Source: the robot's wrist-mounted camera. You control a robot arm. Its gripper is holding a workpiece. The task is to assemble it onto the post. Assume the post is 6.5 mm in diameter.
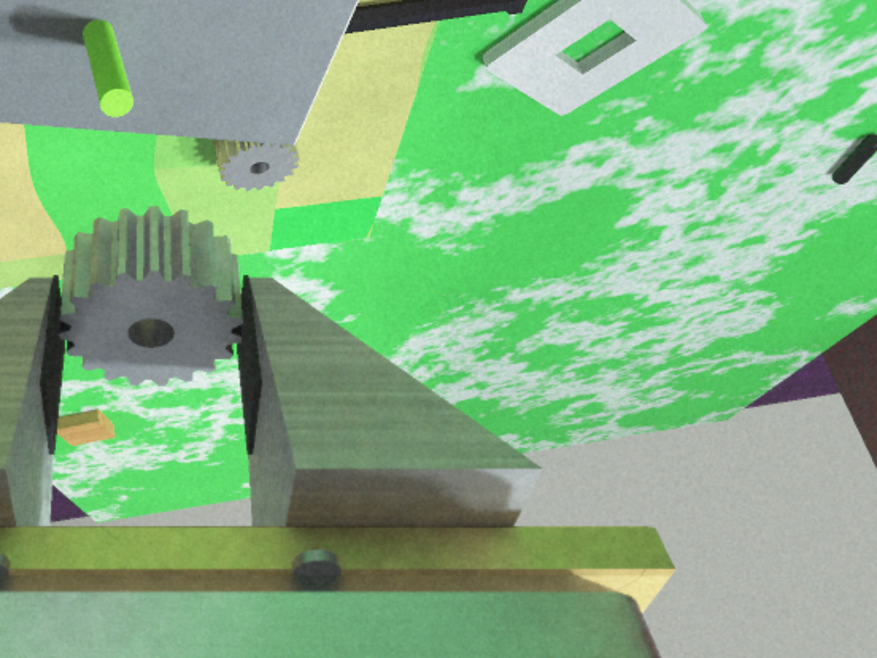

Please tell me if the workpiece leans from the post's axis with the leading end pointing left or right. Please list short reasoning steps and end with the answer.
Leading end at (151, 269)
10 mm back along its center line: (151, 318)
If it were straight, that would be at (163, 317)
The difference has a component of 12.3 px left
At about 6.62 px/mm, that's 12.3 / 6.62 = 1.9 mm
Its tail end leans asin(1.9 / 10) = 11° that way, so its leading end points right
=> right
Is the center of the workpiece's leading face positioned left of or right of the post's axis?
left
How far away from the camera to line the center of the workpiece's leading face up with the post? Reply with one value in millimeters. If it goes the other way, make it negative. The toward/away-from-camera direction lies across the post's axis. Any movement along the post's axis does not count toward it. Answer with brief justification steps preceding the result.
Leading end at (151, 269), post at (116, 103)
Gap along the axis ≈ 47.0 mm
Pushed straight on, it lands at (104, 91)
Its miss has a component of 14.1 px toward the camera
Scale that way ≈ 4.3 px/mm
Offset = 14.1 / 4.3 = 3.3 mm
=> 3.3
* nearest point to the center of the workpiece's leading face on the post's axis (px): (164, 280)
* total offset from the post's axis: 3.7 mm
